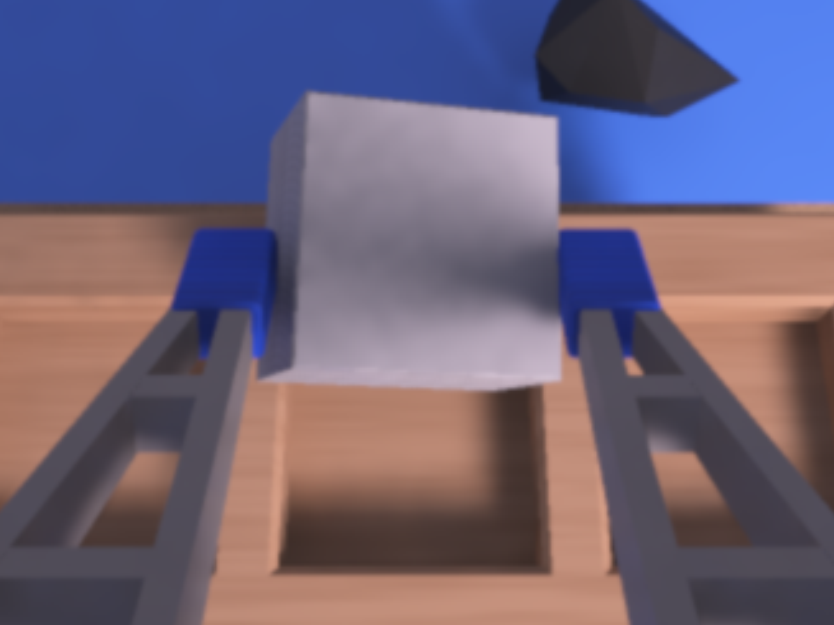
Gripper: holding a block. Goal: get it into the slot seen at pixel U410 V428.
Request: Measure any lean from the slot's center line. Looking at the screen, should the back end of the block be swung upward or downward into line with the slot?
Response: upward
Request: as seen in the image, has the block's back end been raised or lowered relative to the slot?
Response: it's been lowered.
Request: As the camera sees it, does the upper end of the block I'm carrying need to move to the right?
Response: No
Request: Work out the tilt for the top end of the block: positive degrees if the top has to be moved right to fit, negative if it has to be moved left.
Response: -16°
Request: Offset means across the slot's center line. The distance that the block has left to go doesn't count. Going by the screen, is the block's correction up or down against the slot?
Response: The correction is down on the screen.
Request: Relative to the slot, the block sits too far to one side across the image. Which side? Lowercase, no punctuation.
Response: left
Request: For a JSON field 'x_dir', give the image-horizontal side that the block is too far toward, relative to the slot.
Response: left
